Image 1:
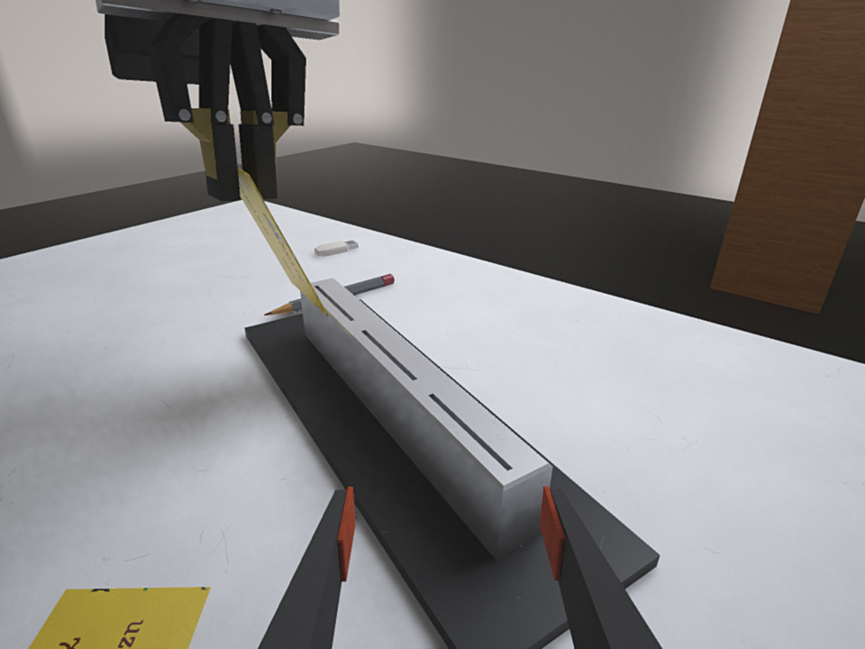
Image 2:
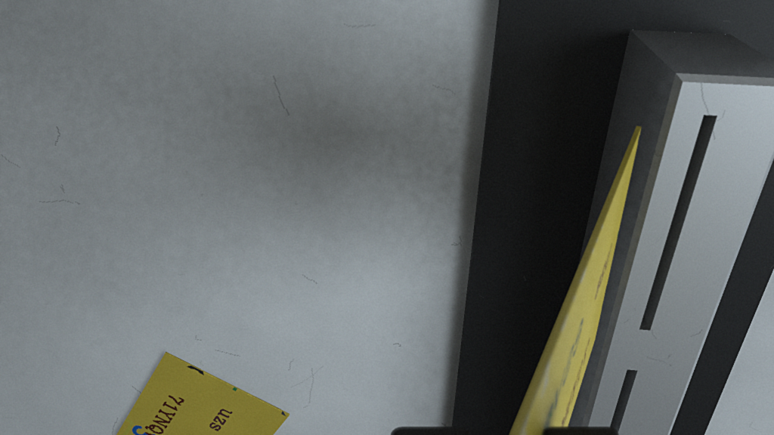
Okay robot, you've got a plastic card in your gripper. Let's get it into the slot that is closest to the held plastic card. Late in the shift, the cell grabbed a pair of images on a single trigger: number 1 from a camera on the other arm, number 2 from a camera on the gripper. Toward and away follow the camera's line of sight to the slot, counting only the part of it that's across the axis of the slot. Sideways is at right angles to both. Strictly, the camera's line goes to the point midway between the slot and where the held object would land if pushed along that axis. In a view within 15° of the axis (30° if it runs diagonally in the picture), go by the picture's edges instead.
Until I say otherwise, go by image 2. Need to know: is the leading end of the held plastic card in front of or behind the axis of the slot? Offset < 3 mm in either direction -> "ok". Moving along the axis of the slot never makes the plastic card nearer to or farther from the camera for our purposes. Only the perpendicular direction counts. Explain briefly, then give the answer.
Image 2: tip at (613, 243), slot at (674, 233)
Image 1: tip at (309, 298), slot at (333, 302)
Let g be the gap along the axis, d the offset away from image 2's camera, and s the offset to the right in image 2
s ≈ -12.0 mm
In image 2 it looks -3.6 mm out along the axis: 0.59 g + 0.81 d + 0.06 s = -3.6
In image 1 it looks 3.3 mm out along the axis: 0.9 g - 0.25 d + 0.35 s = 3.3
Solving: g = 6.1 mm, d = -8.0 mm
Answer: In front

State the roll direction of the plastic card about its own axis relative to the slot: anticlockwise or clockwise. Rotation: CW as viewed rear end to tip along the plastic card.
Anticlockwise
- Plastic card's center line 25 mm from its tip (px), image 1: (289, 264)
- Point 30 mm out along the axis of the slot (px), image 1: (328, 255)
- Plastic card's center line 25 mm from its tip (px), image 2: (591, 308)
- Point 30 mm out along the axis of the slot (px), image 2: (725, 320)
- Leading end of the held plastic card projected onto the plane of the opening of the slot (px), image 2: (607, 228)
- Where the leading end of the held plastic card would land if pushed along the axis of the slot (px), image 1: (310, 307)
